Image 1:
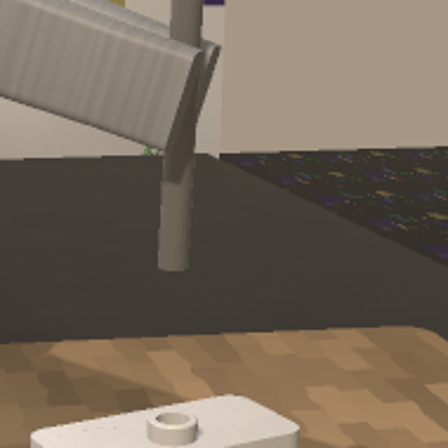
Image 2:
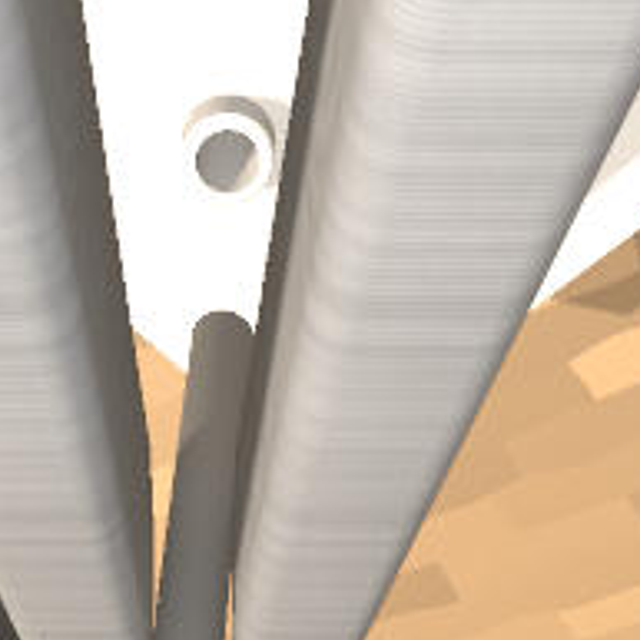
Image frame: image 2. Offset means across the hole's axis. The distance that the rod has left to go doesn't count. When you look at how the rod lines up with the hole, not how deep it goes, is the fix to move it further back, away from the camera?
Yes
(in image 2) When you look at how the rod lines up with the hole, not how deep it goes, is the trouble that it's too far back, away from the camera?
No
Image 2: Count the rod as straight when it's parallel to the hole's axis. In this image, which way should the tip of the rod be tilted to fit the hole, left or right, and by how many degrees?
Left, 3 degrees
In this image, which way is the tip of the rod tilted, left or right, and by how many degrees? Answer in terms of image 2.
Right, 3 degrees
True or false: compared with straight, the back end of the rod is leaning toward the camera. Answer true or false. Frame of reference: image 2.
false
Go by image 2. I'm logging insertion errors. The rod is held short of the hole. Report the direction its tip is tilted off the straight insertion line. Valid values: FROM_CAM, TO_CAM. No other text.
TO_CAM
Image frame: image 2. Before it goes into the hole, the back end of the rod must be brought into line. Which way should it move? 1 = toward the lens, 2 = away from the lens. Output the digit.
1
